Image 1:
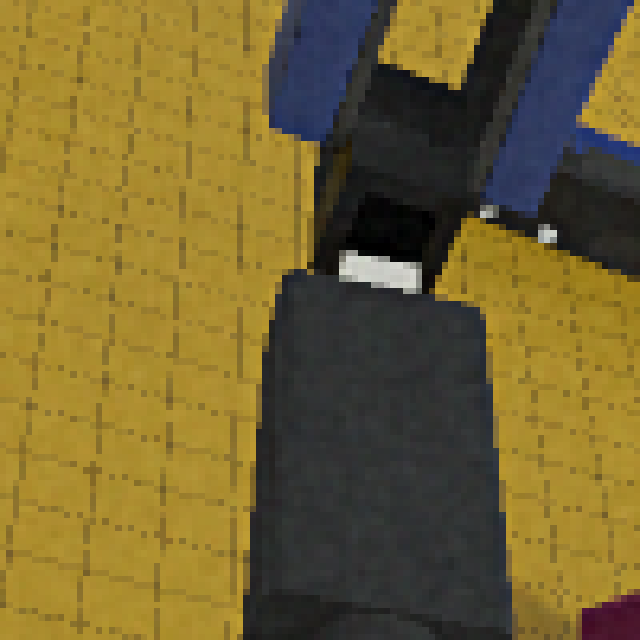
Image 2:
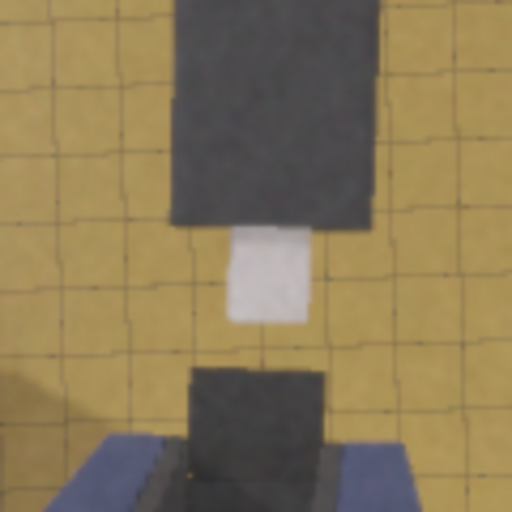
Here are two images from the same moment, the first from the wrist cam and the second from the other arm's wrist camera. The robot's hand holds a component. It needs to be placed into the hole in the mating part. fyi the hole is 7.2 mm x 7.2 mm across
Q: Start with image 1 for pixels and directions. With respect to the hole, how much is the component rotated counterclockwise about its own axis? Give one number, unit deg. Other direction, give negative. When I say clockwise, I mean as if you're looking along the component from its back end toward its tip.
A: 7
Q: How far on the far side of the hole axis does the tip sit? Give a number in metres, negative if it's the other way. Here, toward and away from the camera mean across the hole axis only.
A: 0.003
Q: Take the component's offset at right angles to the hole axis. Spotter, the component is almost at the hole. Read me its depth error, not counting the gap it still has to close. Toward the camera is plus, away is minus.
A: -3 mm
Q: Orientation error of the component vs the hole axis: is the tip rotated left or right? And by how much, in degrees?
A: 1 deg left
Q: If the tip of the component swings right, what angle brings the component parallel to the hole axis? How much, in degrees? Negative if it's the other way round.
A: 1
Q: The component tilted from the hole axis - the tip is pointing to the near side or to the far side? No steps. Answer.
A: Far side
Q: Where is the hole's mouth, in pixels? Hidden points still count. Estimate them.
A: (389, 236)
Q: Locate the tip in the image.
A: (373, 290)
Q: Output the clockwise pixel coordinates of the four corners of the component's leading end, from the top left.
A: (344, 249), (419, 265), (401, 330), (327, 315)
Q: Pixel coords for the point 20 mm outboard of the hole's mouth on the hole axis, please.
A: (389, 352)
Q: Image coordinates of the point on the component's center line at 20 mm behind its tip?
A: (374, 406)
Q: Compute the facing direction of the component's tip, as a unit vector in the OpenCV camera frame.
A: [-0.02, -0.54, 0.84]
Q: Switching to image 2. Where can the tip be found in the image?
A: (267, 321)
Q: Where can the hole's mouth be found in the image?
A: (260, 369)
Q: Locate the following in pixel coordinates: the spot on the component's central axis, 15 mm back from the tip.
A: (271, 154)
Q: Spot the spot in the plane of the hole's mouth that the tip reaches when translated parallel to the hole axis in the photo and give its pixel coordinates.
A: (265, 368)
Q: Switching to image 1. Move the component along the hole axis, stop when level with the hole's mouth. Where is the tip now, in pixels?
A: (373, 266)
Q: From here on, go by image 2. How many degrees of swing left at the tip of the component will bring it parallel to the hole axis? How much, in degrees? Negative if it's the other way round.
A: 0
